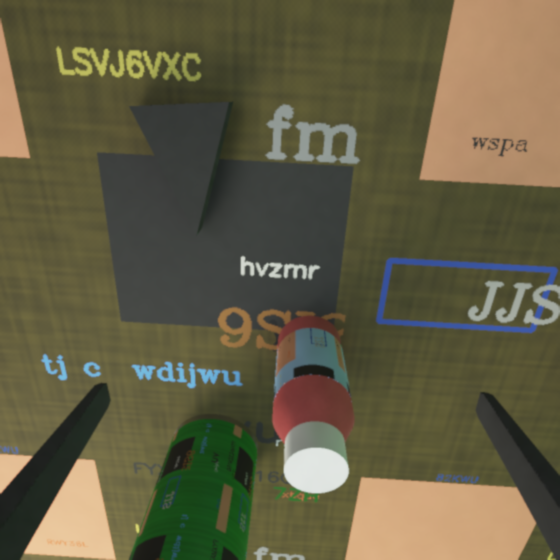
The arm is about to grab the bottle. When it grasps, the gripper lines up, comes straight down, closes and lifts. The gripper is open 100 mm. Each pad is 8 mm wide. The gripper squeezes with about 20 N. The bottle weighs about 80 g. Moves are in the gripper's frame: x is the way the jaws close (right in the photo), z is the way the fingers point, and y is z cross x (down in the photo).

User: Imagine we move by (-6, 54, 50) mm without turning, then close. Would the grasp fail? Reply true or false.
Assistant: true

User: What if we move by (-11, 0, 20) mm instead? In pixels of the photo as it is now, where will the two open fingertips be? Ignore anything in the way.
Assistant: (103, 348) and (416, 355)

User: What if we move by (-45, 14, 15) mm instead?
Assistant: (0, 389) and (304, 397)

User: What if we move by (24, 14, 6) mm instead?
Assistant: (204, 418) and (542, 427)

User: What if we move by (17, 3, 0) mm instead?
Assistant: (170, 400) and (539, 410)
